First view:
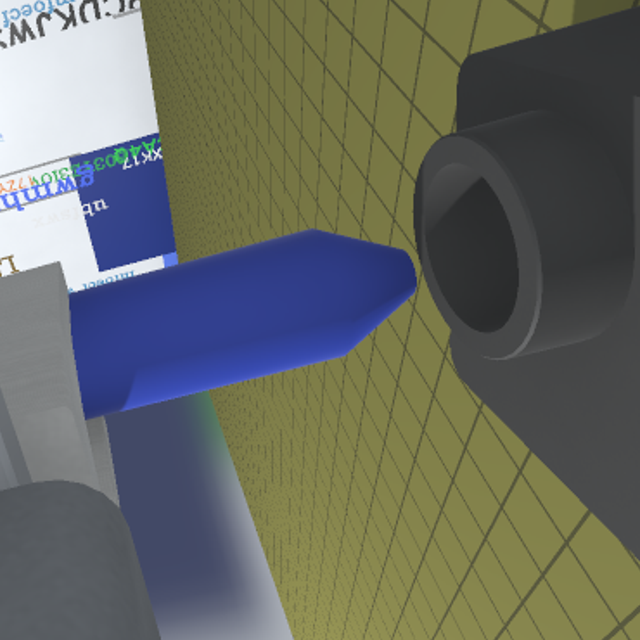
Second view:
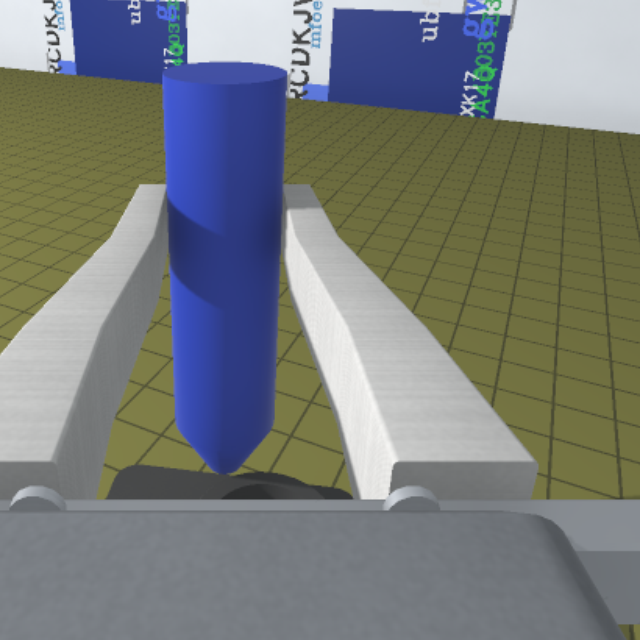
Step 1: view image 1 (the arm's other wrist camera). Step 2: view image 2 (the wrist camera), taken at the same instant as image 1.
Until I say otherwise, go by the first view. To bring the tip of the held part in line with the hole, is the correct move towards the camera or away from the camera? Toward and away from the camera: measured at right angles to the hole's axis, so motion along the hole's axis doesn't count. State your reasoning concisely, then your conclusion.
The first view: tip at (405, 272), hole at (466, 249)
The second view: tip at (224, 461), hole at (264, 528)
Let g be the gap along the axis, d the offset away from the first view's camera, and s the offset downward in the first view
s ≈ 1.2 mm
In the first view it looks 10.7 mm out along the axis: 0.9 g + 0.43 d = 10.7
In the second view it looks -11.4 mm across the axis (right is positive): -0.45 d - 0.89 s = -11.4
Solving: g = 0.9 mm, d = 23.0 mm
Answer: Towards
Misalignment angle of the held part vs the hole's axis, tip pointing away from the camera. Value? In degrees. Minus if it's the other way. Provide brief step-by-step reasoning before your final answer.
If it were straight, the held part would be seen about 69° from end-on
It's seen about 69° from end-on
Its tail end leans 69 - 69 = 0°
Answer: 0
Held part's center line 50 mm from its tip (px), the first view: (153, 337)
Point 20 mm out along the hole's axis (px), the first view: (342, 281)
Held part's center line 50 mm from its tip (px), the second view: (224, 300)
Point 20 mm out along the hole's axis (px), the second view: (266, 464)
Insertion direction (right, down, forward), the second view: [0.00, 0.92, 0.39]
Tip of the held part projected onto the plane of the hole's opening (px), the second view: (224, 464)
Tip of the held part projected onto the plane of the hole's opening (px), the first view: (411, 270)
